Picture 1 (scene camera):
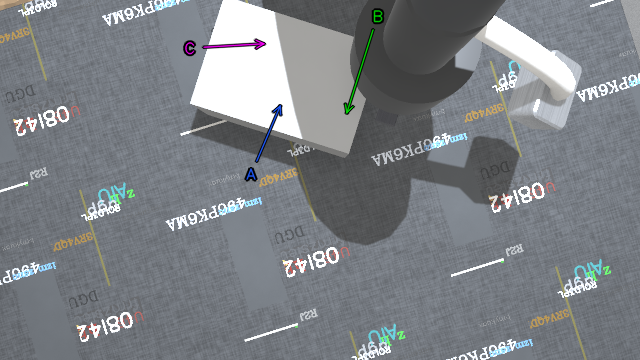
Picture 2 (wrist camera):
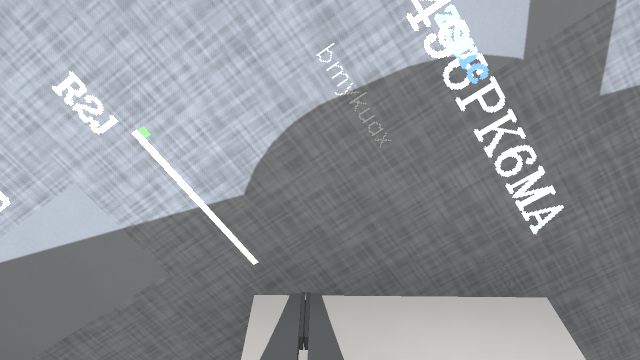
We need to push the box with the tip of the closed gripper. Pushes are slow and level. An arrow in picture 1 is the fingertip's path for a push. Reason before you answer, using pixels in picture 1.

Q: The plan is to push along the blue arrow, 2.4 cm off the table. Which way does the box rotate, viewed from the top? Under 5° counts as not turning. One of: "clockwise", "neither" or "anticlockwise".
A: Center of mass: [288, 82]
Path: [256, 161] to [280, 106]
The line of the push goes through the center of mass.
That leaves almost no lever to turn it.
Answer: neither
